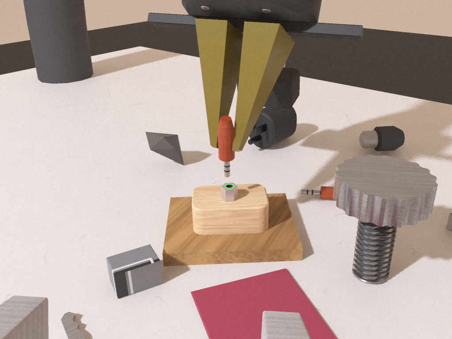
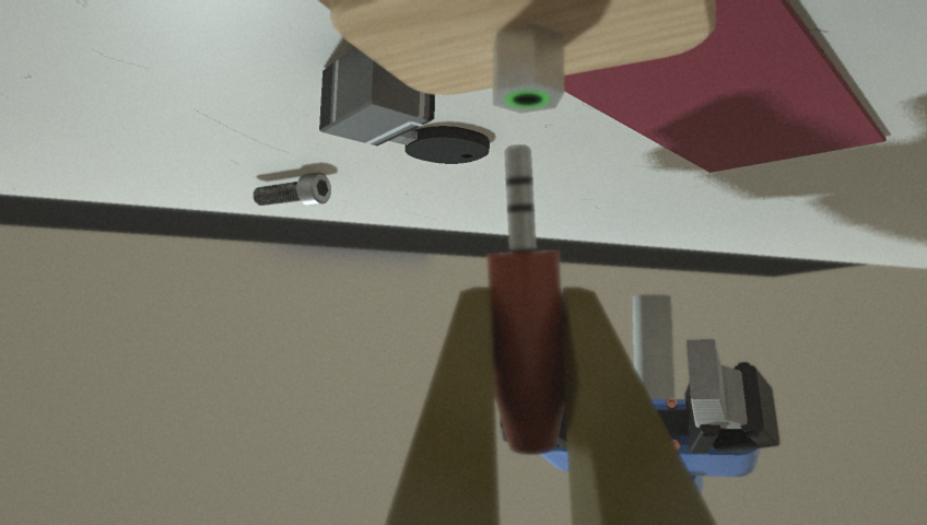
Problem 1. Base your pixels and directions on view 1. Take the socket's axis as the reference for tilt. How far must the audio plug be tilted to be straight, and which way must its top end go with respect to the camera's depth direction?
10 degrees, top end away from the camera
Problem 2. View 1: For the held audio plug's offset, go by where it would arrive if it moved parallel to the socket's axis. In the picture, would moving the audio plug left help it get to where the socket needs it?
No
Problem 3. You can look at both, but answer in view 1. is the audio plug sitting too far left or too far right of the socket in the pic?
too far left
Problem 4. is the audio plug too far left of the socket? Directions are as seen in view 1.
yes
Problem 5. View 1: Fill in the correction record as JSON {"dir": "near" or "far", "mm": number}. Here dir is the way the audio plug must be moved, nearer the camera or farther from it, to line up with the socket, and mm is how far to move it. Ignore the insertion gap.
{"dir": "near", "mm": 1}
